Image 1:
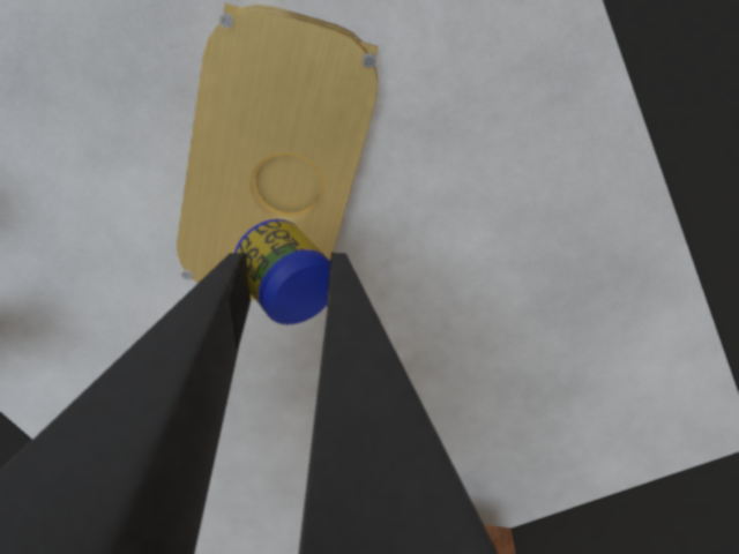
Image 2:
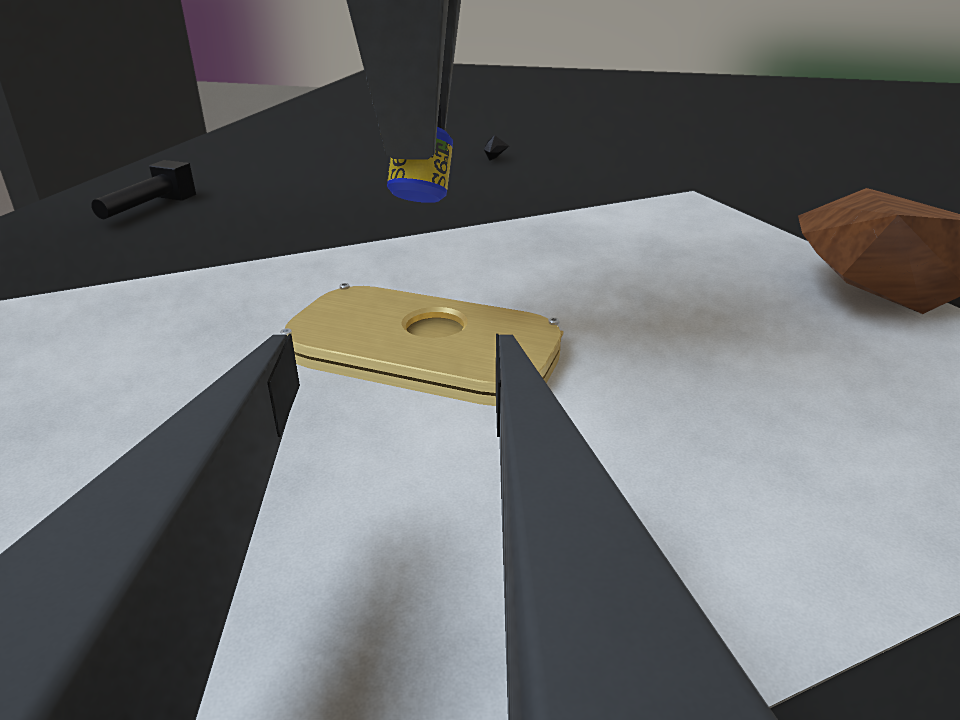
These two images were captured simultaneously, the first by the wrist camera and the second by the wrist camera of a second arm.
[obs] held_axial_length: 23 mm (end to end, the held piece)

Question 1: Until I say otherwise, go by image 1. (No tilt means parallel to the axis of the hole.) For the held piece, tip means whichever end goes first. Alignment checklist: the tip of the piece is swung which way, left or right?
left
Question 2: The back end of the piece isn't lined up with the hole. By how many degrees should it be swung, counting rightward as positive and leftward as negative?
-32°
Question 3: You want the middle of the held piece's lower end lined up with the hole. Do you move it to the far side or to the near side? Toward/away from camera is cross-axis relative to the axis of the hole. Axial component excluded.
Far side
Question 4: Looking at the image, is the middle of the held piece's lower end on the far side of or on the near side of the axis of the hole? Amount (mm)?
Near side, 4.4 mm
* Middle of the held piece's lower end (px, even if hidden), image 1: [266, 249]
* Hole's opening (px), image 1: [287, 188]
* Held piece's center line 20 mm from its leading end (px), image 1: [300, 289]
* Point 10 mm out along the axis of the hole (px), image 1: [284, 201]
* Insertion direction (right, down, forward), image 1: [0.00, -0.54, 0.84]
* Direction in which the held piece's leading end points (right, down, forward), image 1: [-0.52, -0.52, 0.67]
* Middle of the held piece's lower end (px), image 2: [416, 196]
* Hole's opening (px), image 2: [434, 321]
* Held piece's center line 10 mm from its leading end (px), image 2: [419, 167]
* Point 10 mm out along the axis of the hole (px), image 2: [433, 298]
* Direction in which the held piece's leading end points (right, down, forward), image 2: [-0.12, 0.99, -0.01]
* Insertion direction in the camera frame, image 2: [0.00, 0.86, 0.51]
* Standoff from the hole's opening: 48.8 mm
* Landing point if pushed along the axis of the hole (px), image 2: [422, 321]
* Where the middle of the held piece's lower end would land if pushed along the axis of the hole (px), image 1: [285, 175]
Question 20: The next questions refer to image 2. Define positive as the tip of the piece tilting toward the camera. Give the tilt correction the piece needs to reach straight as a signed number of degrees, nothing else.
-31
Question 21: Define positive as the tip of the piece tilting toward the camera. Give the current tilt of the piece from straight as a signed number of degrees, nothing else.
31
